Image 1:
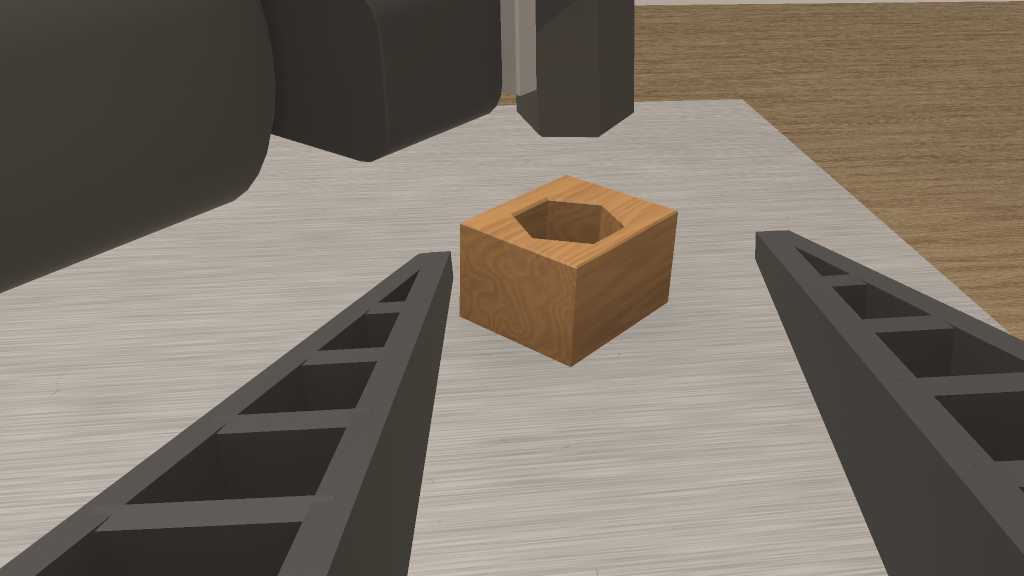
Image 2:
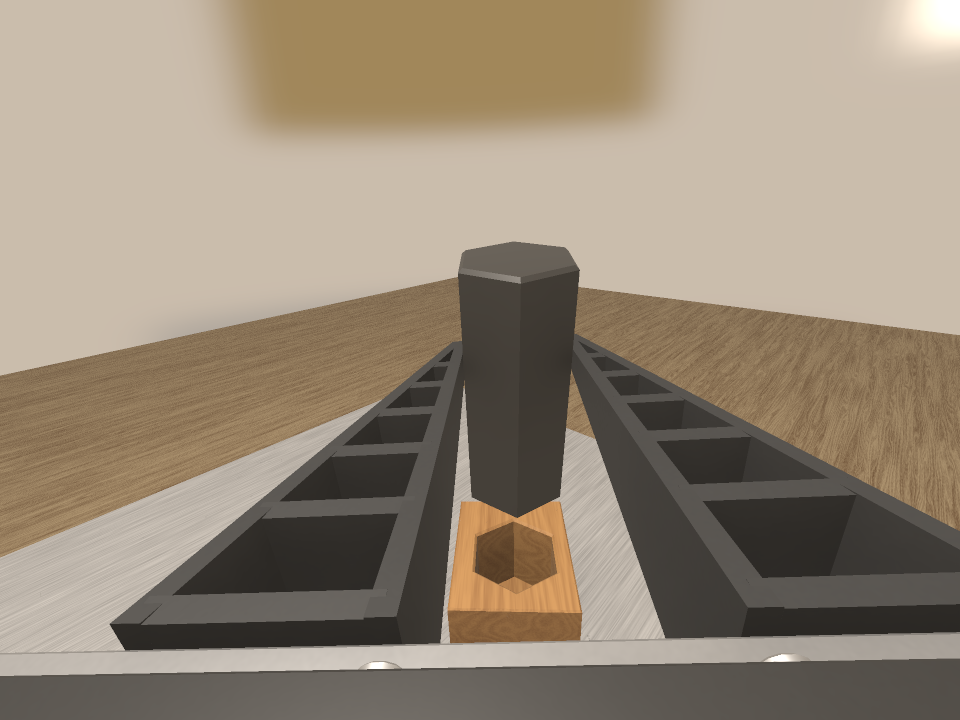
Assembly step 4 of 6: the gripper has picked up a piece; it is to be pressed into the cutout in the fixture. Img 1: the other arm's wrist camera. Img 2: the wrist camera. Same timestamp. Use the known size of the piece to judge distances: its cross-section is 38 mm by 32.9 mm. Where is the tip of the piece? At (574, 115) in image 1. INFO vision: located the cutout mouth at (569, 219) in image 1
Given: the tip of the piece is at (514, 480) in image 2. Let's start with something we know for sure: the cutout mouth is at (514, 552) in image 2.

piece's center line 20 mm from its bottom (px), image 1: (573, 56)
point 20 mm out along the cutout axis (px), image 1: (572, 164)
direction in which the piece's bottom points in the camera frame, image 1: [0.06, 0.81, 0.58]
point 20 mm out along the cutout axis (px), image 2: (514, 514)
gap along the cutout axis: 36.9 mm
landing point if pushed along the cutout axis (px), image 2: (514, 552)
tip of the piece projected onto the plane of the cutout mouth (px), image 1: (569, 219)

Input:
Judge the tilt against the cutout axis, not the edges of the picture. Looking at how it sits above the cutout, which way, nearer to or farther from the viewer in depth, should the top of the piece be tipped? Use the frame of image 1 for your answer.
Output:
Away from the viewer

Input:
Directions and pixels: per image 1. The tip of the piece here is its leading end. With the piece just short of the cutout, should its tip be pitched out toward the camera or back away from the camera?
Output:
Out toward the camera

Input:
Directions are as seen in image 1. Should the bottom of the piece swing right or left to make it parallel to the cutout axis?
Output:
left

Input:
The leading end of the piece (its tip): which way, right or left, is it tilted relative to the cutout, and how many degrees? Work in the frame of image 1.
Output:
Right, 5°

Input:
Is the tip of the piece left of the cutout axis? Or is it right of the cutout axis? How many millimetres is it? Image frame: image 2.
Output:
0.0 mm

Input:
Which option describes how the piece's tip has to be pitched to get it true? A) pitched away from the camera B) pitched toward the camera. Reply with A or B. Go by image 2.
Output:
B

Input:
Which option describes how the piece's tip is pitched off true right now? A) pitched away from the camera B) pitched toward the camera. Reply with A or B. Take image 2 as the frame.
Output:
A
